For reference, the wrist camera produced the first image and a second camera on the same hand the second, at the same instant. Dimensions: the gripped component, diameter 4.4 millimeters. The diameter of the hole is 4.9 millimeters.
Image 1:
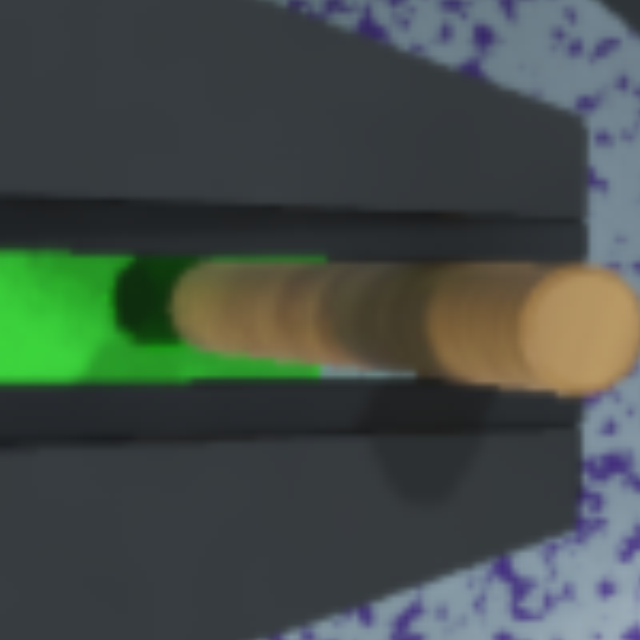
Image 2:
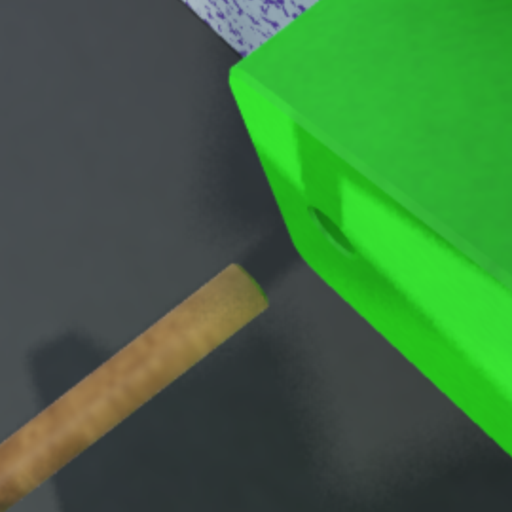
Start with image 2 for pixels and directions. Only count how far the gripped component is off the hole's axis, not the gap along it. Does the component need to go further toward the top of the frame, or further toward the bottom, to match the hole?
Further toward the bottom
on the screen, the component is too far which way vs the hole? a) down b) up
b
